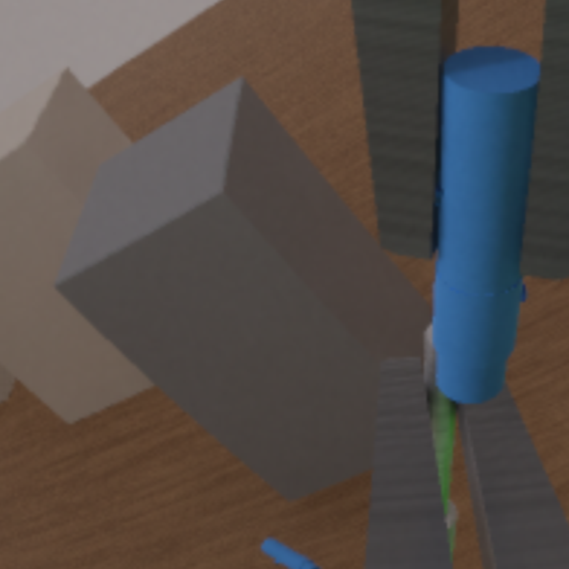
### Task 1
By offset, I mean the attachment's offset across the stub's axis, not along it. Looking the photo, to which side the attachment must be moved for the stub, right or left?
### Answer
Left
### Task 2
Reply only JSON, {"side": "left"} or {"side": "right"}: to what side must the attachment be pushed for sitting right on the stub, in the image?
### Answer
{"side": "left"}
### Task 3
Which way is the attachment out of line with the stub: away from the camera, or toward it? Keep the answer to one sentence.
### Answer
It is out of line toward the camera.
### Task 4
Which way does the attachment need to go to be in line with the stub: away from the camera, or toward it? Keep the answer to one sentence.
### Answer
It needs to go away from the camera.
